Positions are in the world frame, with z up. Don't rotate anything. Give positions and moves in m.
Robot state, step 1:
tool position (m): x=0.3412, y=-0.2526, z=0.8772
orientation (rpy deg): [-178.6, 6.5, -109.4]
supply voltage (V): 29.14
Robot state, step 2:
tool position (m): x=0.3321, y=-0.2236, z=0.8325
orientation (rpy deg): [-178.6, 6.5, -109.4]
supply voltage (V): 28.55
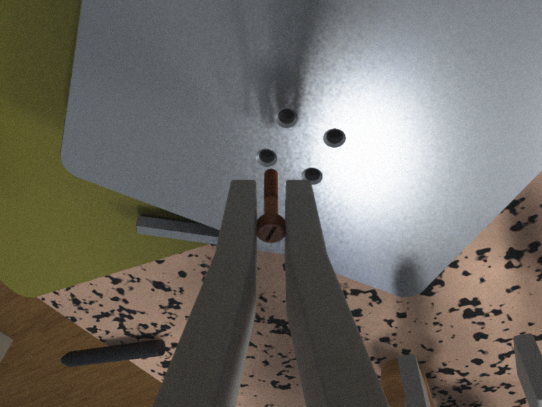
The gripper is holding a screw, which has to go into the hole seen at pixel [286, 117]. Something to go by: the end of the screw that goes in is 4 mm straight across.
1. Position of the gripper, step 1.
x=0.3412, y=-0.2526, z=0.8772

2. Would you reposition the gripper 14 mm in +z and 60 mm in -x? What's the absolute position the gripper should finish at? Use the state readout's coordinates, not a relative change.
x=0.2721, y=-0.2236, z=0.8465

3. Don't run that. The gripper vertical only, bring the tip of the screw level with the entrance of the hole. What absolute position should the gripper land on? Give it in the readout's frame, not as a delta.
x=0.3321, y=-0.2236, z=0.8183
